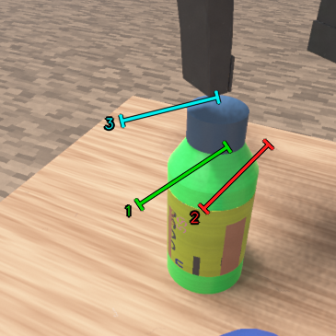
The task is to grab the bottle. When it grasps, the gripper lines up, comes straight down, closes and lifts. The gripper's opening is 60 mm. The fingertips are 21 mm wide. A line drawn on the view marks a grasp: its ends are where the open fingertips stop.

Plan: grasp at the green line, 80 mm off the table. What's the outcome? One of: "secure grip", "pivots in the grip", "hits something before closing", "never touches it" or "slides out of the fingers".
hits something before closing
